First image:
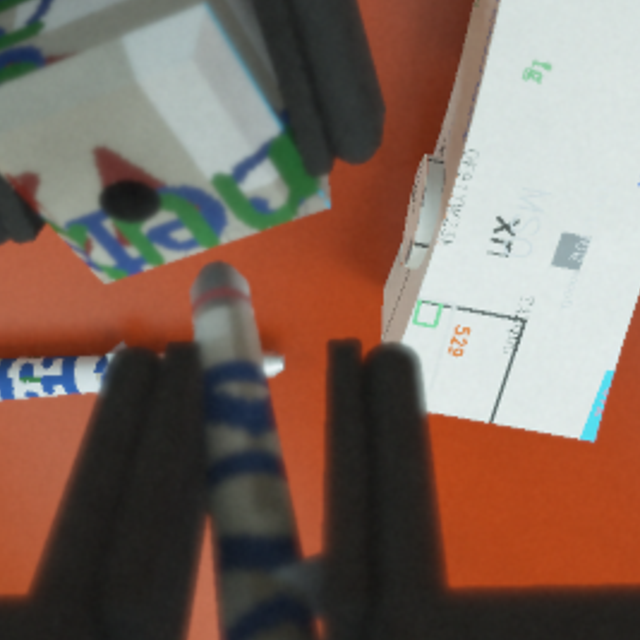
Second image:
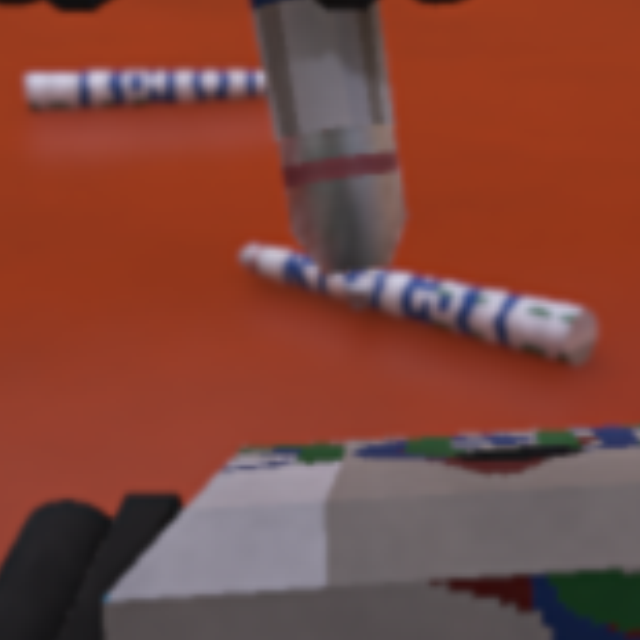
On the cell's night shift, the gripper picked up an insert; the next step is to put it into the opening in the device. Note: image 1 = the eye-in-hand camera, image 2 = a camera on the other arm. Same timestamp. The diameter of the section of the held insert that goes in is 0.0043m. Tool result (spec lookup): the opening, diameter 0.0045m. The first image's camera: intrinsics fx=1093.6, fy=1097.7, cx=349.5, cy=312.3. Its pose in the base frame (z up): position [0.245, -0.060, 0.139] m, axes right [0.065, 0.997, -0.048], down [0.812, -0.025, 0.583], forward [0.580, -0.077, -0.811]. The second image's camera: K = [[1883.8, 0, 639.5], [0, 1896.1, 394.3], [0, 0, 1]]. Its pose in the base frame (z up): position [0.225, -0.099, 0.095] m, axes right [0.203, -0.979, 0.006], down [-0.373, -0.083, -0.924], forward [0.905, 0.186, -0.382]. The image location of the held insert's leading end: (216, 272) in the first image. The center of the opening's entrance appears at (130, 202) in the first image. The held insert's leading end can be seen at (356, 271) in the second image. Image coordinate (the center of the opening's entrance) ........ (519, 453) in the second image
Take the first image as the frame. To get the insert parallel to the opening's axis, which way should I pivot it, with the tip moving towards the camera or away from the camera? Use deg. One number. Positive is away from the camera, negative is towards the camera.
-1
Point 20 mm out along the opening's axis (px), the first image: (117, 425)
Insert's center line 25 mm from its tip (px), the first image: (262, 587)
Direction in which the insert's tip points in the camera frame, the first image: [-0.18, -0.77, 0.62]
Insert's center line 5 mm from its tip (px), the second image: (335, 136)
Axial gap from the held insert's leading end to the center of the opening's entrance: 0.7 cm
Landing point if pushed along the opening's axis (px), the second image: (367, 451)
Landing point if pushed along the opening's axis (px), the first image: (216, 206)
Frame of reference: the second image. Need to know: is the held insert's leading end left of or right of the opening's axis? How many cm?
Left, 0.6 cm
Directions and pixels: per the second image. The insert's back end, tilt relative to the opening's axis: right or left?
Left
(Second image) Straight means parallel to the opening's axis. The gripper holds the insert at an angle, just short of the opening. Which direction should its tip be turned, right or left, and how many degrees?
Left, 6 degrees
